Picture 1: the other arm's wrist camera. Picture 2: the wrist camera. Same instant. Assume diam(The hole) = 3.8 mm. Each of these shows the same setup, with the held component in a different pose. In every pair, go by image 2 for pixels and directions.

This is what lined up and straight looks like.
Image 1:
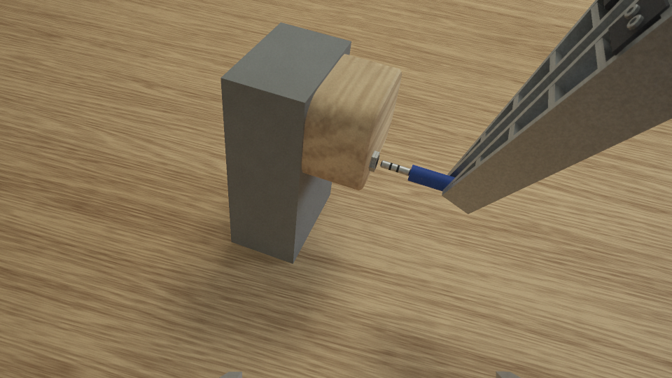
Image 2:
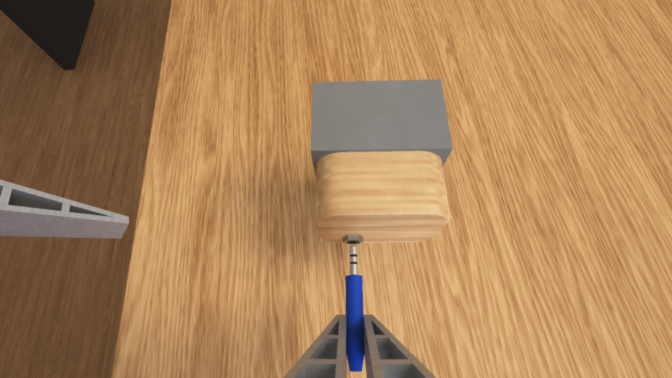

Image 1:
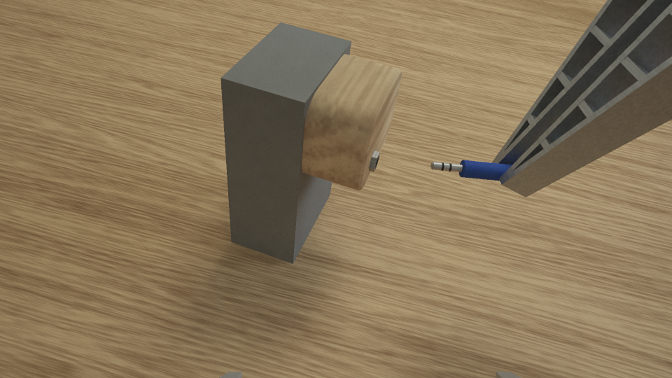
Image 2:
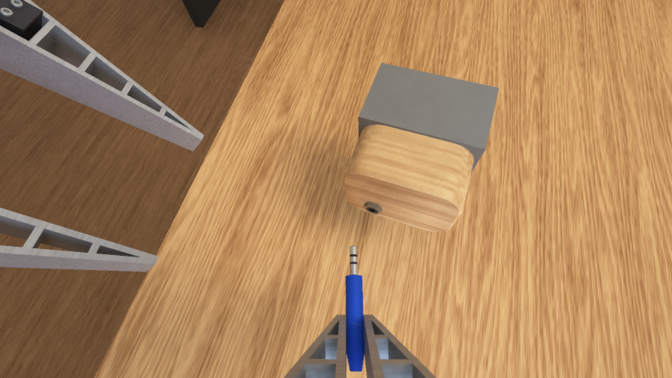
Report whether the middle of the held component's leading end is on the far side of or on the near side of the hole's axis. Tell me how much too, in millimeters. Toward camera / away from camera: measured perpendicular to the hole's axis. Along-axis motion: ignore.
Near side, 8.6 mm

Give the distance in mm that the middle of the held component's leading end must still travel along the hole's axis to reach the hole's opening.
24.1 mm

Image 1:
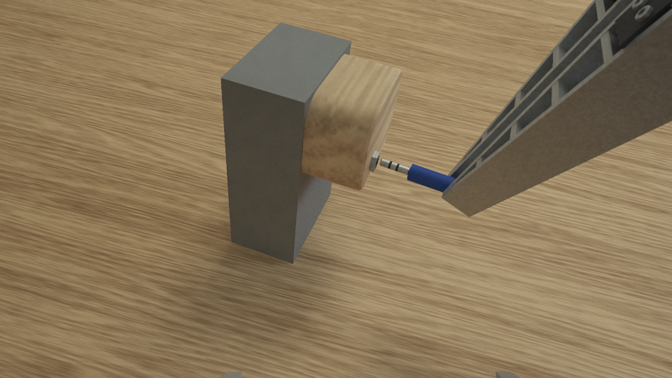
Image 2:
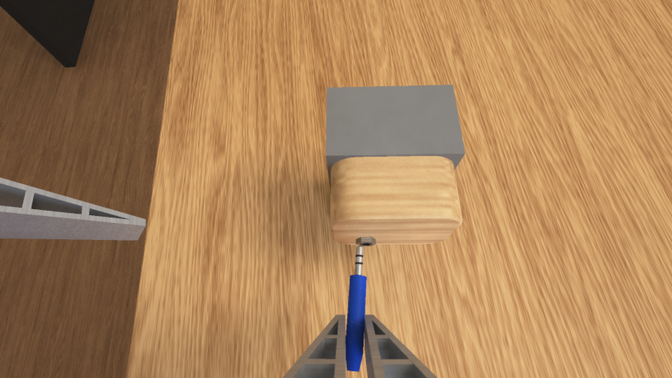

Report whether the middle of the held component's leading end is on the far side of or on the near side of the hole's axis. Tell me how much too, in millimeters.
Near side, 3.7 mm

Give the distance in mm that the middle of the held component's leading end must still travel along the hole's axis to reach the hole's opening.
2.0 mm

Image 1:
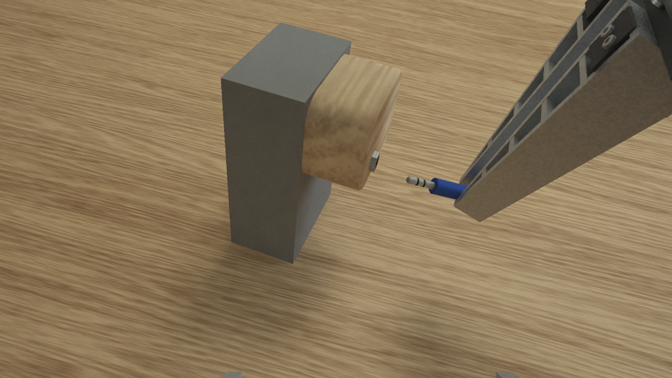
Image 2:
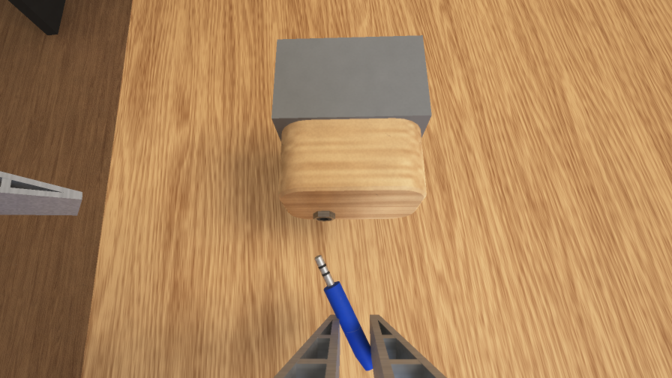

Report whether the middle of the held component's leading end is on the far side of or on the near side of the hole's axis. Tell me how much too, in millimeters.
Far side, 2.2 mm

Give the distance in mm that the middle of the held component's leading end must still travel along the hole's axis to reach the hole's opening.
15.8 mm

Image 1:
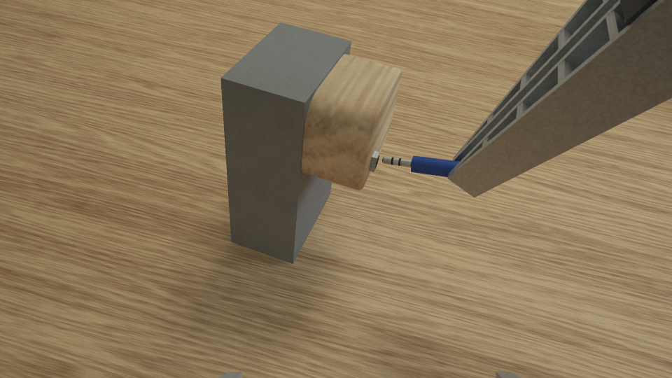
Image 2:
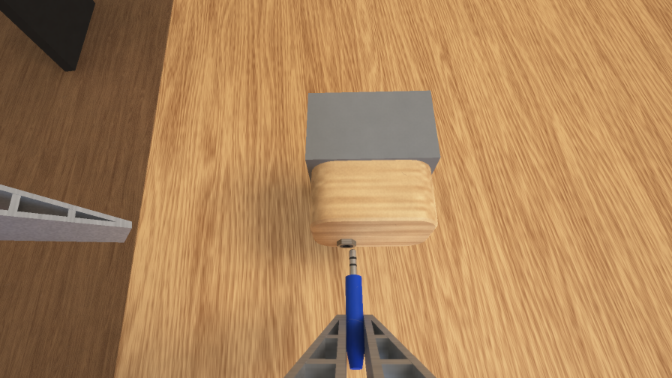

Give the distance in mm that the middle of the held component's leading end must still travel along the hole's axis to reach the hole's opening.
2.0 mm
